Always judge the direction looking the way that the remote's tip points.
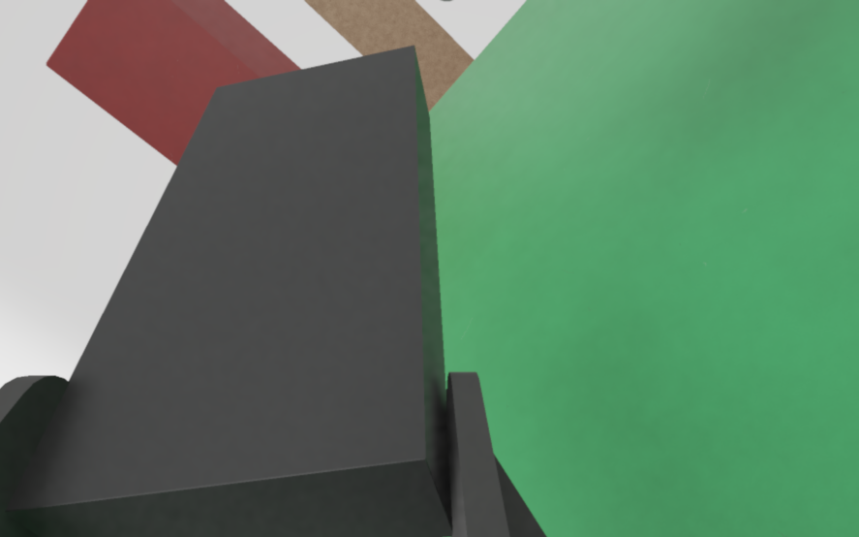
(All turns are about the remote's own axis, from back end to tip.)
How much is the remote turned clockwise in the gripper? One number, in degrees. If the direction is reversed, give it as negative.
-12
